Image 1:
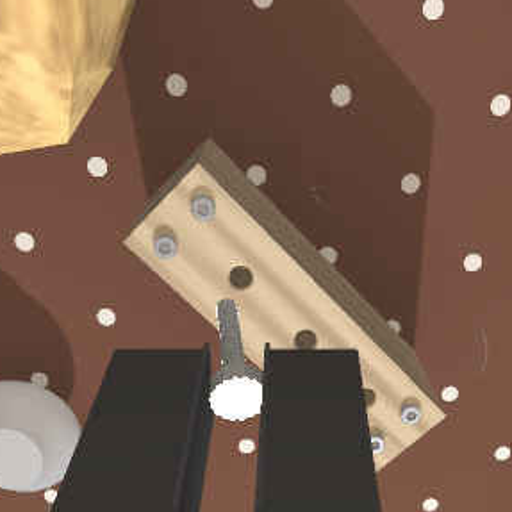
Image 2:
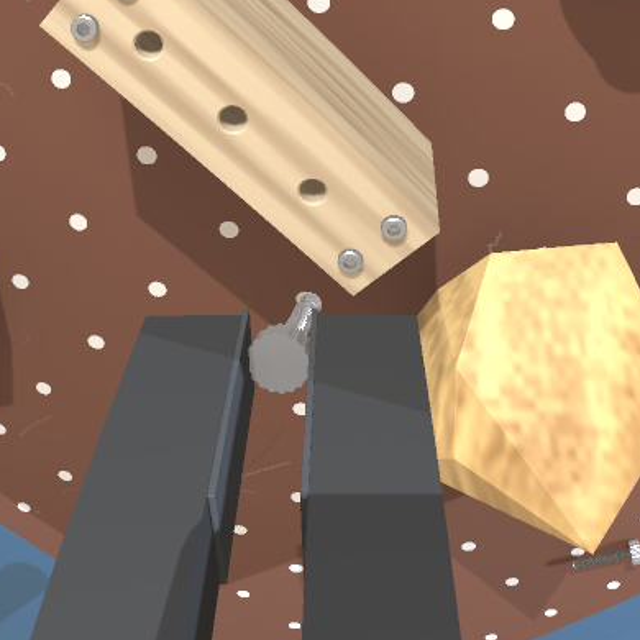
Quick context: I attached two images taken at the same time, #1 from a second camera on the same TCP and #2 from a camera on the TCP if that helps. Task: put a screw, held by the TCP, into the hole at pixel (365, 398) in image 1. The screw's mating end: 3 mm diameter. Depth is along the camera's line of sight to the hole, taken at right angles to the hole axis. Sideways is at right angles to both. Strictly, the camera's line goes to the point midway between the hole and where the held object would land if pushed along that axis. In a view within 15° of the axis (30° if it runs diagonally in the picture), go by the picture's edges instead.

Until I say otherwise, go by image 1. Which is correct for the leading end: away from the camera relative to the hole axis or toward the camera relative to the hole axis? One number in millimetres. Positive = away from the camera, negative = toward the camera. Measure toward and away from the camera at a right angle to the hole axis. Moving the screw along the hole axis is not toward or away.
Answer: -30.5

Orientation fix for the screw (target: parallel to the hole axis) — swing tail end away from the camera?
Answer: no

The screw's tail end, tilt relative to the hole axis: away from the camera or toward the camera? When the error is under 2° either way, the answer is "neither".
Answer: away

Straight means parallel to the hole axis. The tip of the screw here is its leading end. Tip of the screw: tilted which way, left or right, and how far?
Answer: 3° to the left

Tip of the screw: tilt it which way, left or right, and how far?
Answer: 3° to the right
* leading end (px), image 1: [226, 306]
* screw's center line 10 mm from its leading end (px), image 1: [232, 350]
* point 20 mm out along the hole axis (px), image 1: [381, 451]
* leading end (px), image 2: [310, 303]
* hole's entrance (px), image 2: [147, 45]
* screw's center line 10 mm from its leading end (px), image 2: [295, 331]
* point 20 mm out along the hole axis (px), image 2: [107, 99]
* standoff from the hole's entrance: 24.1 mm
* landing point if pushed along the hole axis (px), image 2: [323, 211]
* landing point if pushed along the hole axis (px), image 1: [230, 259]

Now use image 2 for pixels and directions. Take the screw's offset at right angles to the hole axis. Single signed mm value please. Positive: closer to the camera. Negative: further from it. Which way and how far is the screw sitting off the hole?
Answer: -15.8

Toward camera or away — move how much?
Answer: 15.8 mm toward the camera.
